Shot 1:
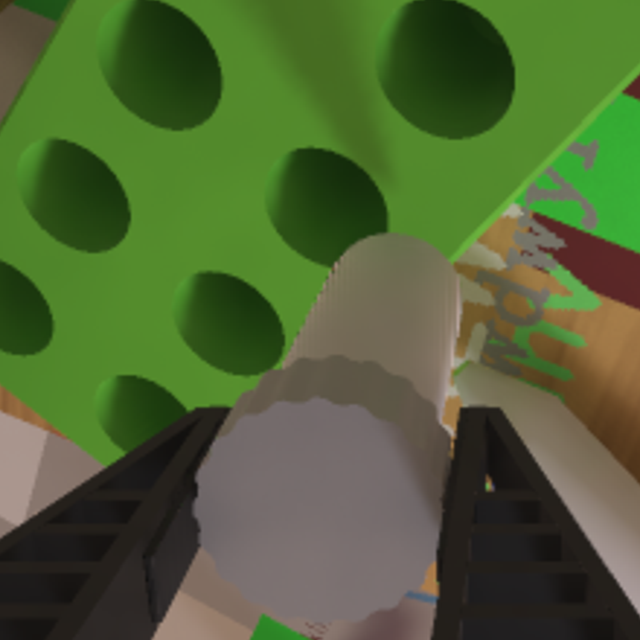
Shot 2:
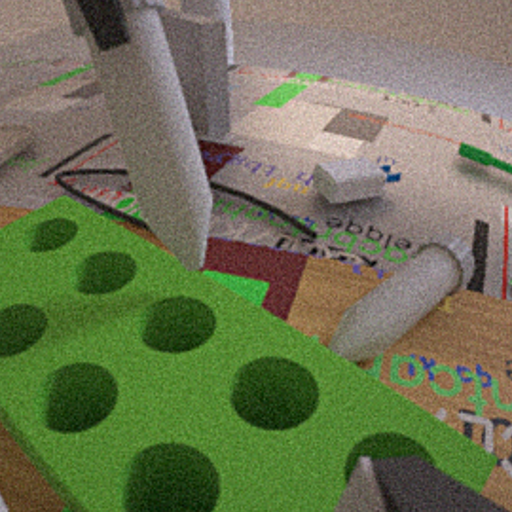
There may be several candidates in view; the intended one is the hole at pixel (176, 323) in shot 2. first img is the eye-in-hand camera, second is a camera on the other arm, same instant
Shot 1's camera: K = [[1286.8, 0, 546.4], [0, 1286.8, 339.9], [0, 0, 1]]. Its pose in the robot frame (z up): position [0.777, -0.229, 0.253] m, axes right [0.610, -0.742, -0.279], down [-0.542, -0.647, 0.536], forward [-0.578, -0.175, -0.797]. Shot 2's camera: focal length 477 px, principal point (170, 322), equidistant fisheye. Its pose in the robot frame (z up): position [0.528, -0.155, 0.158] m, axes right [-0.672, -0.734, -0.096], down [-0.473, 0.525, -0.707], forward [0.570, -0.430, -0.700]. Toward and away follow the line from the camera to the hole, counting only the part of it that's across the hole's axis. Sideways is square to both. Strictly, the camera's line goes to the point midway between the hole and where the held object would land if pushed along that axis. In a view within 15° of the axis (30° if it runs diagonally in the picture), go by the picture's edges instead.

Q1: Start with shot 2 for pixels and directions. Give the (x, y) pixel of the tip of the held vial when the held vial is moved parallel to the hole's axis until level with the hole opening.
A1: (196, 284)

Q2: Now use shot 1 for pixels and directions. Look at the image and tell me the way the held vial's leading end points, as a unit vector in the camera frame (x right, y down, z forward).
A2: [0.00, -0.35, 0.94]

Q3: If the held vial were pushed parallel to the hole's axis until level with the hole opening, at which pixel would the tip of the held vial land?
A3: (421, 243)

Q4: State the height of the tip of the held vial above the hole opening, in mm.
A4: 8 mm

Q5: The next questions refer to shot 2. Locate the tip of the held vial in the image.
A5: (194, 267)

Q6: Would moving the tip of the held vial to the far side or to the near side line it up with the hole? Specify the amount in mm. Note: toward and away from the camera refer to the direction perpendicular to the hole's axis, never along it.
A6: near side, 19 mm

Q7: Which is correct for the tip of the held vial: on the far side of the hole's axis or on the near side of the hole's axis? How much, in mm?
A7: far side, 19 mm

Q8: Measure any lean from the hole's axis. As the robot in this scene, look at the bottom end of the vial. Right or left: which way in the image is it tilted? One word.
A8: right

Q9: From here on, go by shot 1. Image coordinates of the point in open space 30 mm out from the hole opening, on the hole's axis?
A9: (256, 285)

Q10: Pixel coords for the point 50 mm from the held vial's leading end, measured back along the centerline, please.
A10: (374, 357)

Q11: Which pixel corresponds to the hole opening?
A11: (325, 209)

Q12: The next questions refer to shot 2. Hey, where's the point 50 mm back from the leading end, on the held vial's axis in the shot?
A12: (153, 128)

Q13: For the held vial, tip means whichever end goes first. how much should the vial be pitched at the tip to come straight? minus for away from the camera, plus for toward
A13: -18.3°

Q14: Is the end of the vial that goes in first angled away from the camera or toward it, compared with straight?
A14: toward

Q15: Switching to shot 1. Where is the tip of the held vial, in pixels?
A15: (407, 262)

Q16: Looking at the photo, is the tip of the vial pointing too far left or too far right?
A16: It's pointing too far left.

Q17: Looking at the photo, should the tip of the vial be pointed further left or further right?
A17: It should be pointed further right.
